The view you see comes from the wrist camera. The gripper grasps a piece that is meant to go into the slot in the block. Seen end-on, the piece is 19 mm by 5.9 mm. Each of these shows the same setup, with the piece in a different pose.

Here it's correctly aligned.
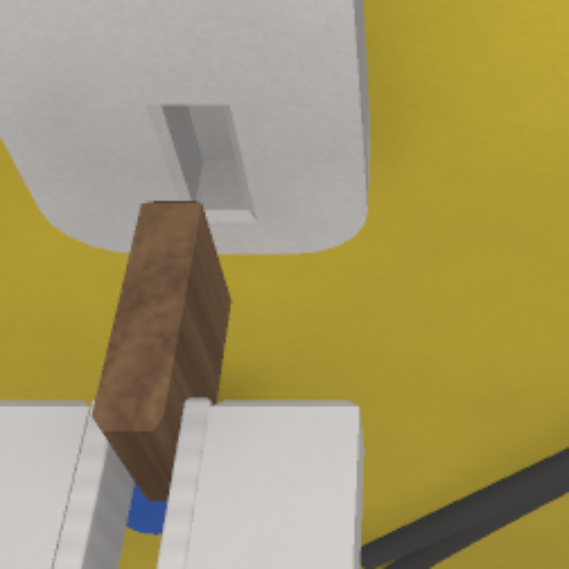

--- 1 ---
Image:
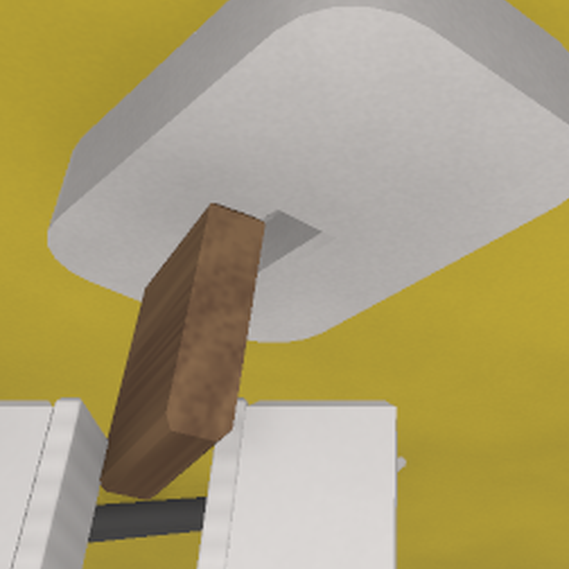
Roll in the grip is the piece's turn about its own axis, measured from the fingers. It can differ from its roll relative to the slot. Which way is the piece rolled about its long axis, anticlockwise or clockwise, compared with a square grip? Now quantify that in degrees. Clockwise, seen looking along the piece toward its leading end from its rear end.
Clockwise, 32°
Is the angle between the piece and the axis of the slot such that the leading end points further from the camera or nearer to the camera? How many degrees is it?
Further, 1°
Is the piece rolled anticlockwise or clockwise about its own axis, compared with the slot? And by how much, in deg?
Anticlockwise, 12°
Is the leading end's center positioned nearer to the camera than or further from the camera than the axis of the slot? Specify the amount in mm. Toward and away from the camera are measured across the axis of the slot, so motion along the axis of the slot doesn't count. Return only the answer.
Nearer, 12.3 mm
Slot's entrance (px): (251, 260)
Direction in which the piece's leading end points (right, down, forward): [0.02, -0.74, 0.67]

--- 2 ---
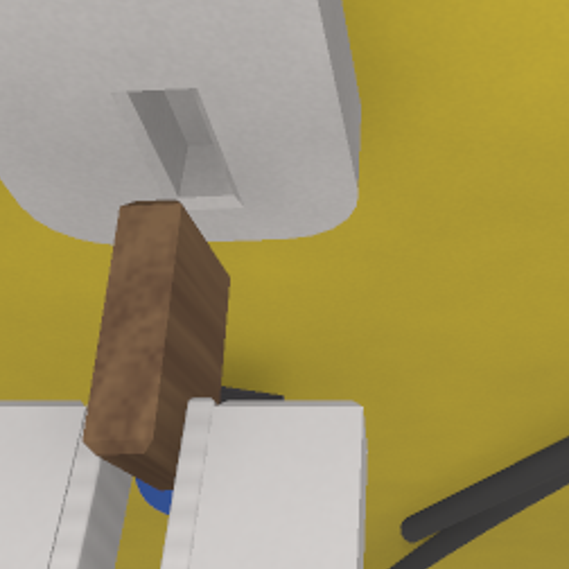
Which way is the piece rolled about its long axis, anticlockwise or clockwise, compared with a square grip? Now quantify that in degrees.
Anticlockwise, 4°
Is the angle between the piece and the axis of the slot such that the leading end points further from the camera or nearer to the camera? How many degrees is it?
Nearer, 7°
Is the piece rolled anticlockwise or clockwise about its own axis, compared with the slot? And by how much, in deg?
0°
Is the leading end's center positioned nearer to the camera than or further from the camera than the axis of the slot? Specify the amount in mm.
Further, 1.6 mm
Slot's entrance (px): (182, 154)
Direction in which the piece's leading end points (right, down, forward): [-0.02, -0.85, 0.52]

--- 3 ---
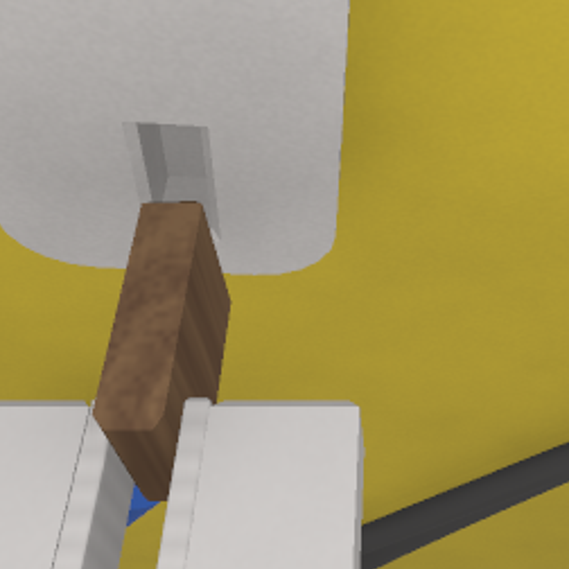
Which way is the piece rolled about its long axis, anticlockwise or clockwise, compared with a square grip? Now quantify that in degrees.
0°
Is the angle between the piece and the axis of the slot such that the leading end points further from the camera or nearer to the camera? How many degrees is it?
Further, 1°
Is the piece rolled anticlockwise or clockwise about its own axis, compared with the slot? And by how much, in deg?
Anticlockwise, 6°
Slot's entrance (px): (175, 186)
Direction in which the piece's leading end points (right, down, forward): [0.00, -0.75, 0.66]
